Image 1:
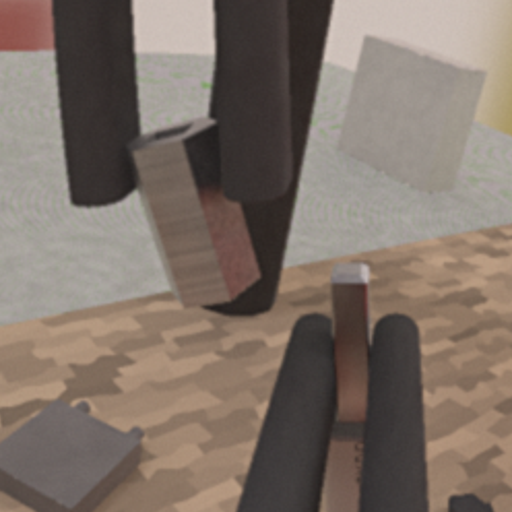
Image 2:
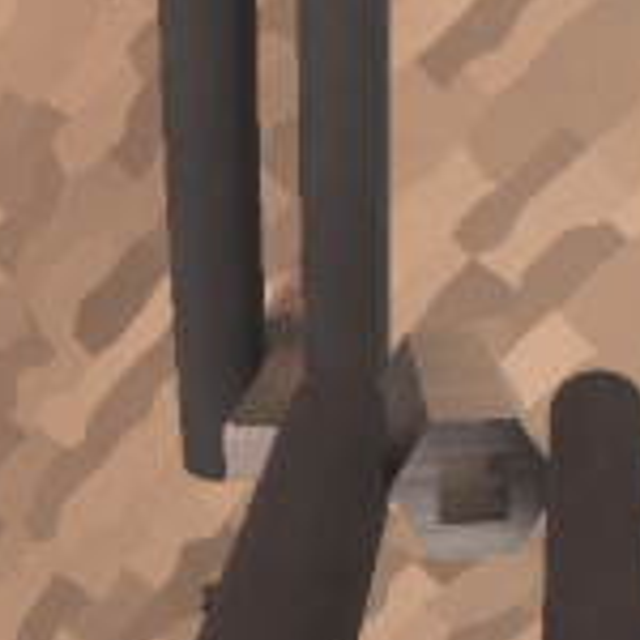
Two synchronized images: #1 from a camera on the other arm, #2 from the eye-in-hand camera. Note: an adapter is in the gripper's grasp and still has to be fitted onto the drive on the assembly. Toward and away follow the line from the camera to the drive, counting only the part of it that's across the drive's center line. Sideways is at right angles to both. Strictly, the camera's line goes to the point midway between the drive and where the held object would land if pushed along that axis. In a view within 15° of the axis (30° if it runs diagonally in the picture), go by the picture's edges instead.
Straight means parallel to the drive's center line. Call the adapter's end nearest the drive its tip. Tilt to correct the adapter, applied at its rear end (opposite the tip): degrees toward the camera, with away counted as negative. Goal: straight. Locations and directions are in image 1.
2°
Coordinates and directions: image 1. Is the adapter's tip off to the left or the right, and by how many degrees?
The right, 10°
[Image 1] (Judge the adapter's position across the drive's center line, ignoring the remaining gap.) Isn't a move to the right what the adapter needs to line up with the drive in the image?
Yes
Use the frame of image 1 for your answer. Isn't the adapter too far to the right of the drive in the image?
No
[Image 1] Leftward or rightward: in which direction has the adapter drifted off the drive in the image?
Leftward
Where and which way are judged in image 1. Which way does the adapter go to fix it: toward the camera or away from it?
Away from the camera, 5.4 mm.
